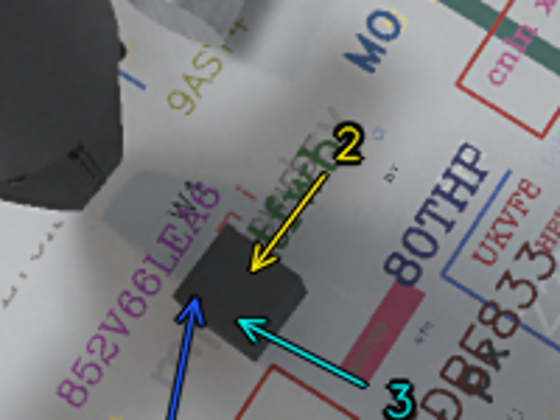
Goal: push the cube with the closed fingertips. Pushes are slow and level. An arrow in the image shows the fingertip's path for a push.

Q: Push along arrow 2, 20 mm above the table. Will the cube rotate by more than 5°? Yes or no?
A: No
